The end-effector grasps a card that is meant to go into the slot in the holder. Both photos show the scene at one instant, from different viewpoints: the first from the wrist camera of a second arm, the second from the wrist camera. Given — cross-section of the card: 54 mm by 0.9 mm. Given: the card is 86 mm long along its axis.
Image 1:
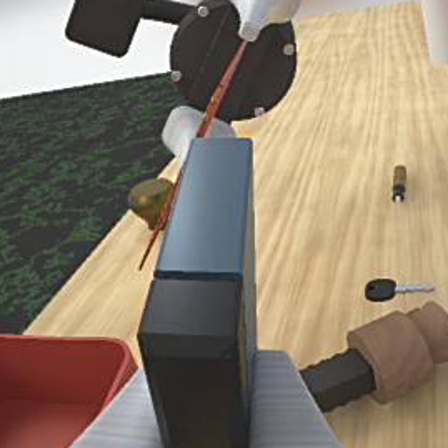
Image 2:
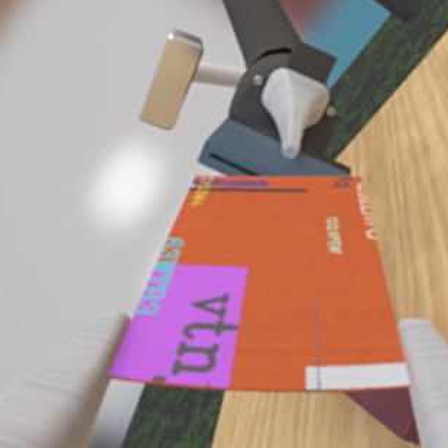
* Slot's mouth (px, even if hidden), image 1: (229, 278)
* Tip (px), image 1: (172, 191)
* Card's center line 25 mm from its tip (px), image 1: (192, 153)
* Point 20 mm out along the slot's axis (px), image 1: (234, 221)
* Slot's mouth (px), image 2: (274, 185)
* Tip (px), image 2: (277, 177)
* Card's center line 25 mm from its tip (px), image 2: (273, 217)
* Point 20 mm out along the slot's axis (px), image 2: (266, 205)
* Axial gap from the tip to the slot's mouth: 30.4 mm
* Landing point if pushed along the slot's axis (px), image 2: (287, 149)
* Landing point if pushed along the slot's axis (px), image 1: (150, 270)
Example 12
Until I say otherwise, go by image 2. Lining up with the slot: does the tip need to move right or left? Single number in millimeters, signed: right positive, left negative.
-0.2
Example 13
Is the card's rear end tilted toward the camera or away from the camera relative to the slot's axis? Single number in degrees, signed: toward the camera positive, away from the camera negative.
-4
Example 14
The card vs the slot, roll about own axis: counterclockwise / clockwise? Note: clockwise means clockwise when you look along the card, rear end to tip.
Counterclockwise
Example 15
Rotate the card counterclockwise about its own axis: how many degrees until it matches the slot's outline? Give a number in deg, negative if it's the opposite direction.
-24
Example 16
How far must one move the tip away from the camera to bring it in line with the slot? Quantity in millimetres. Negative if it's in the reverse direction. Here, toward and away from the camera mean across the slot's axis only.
16.0
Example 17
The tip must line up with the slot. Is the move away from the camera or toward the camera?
Away
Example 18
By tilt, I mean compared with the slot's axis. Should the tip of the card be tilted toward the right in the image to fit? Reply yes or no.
yes
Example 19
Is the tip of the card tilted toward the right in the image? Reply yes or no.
no
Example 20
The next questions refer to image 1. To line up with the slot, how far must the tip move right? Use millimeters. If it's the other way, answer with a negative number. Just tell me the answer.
15.8
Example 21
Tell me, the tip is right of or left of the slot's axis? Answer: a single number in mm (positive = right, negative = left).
-15.8
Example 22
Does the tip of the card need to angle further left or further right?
Further right
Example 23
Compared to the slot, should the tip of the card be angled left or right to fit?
Right.
